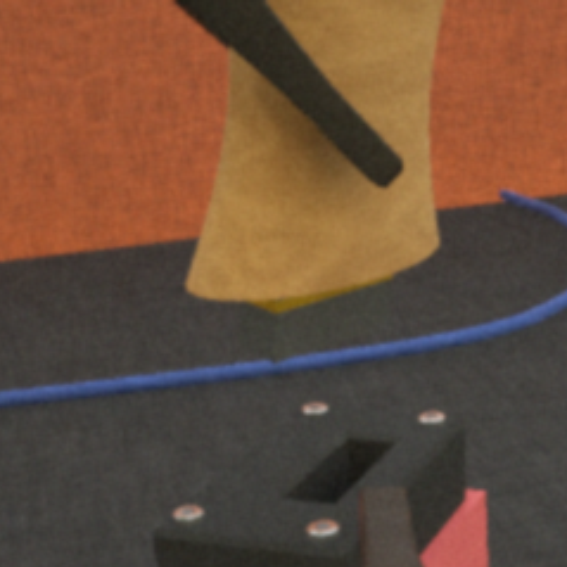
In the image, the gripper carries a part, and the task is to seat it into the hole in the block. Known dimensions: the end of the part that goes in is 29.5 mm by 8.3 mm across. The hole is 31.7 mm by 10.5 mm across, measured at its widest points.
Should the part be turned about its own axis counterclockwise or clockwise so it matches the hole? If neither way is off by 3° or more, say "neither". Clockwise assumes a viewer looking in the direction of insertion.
counterclockwise

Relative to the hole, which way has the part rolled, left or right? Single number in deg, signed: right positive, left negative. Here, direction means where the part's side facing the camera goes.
-19

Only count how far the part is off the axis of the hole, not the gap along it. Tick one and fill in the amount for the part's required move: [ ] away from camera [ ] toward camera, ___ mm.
Away from camera, 5.8 mm

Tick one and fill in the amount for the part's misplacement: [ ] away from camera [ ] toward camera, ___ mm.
Toward camera, 5.8 mm

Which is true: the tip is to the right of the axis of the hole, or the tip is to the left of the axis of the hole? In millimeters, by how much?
2.6 mm left

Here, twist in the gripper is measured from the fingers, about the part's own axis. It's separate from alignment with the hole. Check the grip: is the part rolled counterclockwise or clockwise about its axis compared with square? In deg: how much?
29° counterclockwise

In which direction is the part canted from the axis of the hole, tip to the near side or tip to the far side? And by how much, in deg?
5° to the far side

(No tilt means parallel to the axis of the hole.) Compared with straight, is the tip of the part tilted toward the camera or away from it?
The tip is tilted 5° away from the camera.

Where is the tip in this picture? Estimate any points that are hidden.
(314, 337)

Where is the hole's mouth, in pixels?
(340, 465)

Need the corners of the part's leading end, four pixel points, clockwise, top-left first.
(241, 349), (350, 314), (383, 327), (275, 364)

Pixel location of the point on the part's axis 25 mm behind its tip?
(326, 195)

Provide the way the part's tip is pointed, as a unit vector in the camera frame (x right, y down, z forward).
[-0.09, 0.86, 0.51]

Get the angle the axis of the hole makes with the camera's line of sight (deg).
68

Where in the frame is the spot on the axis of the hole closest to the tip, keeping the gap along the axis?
(329, 327)

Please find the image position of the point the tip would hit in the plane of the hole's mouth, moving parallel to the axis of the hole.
(326, 478)
